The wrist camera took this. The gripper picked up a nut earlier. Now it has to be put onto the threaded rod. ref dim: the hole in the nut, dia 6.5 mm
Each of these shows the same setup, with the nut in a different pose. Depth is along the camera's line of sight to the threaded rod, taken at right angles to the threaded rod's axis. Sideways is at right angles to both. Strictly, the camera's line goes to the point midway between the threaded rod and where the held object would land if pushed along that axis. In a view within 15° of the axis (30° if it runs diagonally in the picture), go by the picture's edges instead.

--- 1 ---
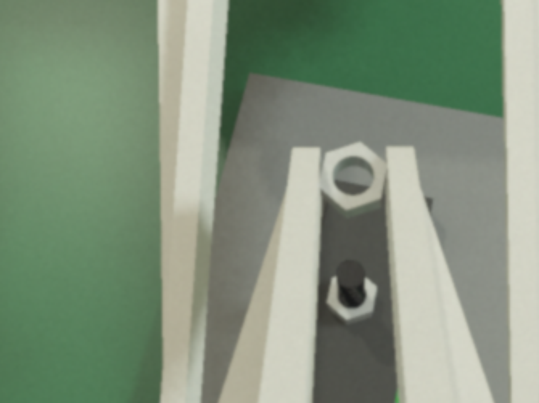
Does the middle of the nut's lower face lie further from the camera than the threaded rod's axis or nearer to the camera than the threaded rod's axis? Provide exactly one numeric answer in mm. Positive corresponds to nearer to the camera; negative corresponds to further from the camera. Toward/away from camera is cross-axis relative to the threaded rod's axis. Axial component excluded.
-0.1
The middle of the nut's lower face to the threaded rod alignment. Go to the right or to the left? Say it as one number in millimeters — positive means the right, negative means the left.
-1.4
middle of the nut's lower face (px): (354, 185)
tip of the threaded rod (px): (350, 273)
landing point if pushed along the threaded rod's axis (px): (357, 272)

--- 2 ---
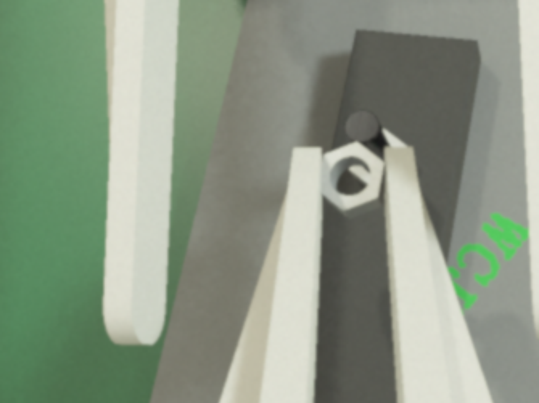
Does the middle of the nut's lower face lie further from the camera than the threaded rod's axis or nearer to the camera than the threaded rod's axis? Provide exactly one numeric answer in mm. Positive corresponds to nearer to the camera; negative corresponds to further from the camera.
10.3
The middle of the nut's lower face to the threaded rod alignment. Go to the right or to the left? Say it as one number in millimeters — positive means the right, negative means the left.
5.5
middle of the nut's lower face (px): (356, 185)
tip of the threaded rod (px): (361, 126)
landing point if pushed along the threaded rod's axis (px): (361, 193)
